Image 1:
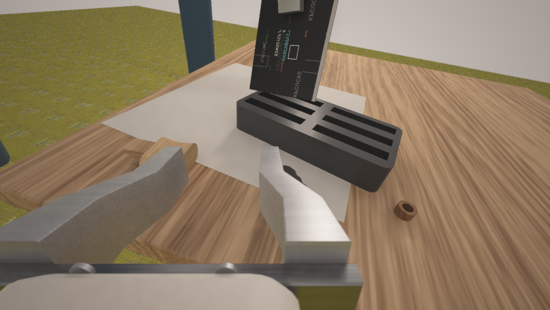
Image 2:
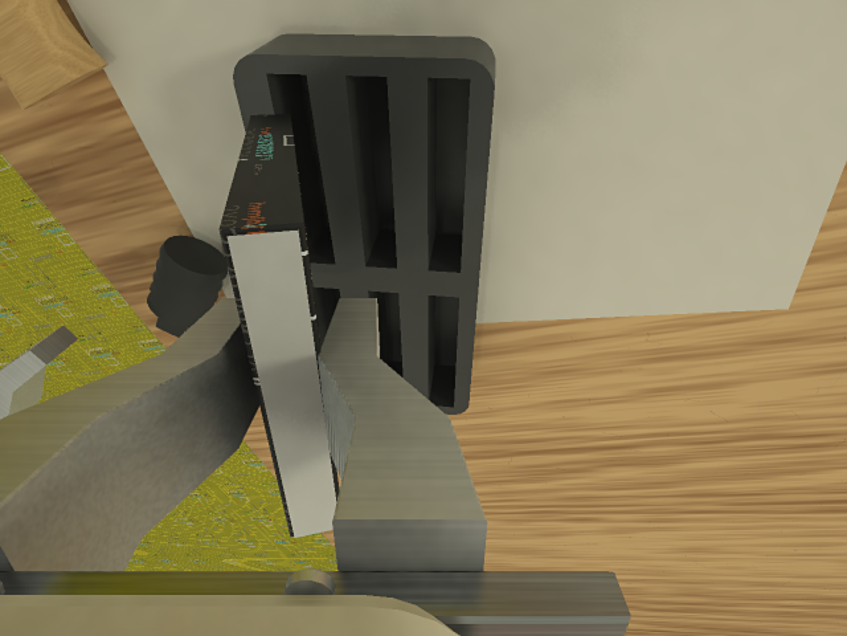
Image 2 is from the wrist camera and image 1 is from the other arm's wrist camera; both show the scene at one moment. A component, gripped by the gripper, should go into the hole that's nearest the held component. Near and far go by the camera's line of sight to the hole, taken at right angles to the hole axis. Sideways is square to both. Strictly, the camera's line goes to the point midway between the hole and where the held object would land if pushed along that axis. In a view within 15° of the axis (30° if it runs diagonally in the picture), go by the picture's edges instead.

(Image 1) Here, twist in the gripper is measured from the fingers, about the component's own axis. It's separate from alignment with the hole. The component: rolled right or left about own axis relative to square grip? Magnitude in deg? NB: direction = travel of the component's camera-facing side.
0°
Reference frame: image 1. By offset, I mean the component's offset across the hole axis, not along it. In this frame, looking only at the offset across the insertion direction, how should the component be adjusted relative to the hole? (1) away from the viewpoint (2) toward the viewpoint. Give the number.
1
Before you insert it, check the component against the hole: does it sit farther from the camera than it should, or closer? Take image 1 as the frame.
Closer
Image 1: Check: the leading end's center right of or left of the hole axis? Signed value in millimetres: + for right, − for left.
+6
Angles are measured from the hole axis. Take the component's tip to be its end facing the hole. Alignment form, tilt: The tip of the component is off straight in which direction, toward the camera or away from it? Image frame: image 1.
The tip is off straight by 23° toward the camera.
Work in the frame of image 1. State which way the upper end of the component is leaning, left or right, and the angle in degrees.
Right, 3 degrees
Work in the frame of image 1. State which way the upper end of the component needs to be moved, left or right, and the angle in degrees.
Left, 3 degrees
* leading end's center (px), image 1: [280, 95]
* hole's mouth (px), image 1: [273, 110]
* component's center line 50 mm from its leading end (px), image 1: [289, 44]
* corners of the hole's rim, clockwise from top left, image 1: [243, 101], [250, 97], [306, 119], [300, 124]
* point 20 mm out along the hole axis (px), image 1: [275, 93]
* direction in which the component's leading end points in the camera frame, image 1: [-0.18, 0.94, 0.28]
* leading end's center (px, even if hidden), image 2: [287, 224]
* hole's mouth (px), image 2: [305, 181]
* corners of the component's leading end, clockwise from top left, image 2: [252, 115], [288, 114], [315, 309], [286, 313]
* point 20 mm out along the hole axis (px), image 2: [288, 205]
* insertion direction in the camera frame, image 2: [0.13, -0.65, 0.75]
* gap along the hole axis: 21 mm
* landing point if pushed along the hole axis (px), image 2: [305, 197]
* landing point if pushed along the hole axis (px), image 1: [278, 112]
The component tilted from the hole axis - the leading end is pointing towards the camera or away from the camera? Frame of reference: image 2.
away
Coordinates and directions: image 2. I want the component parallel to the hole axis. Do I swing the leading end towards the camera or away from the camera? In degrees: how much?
towards, 21°
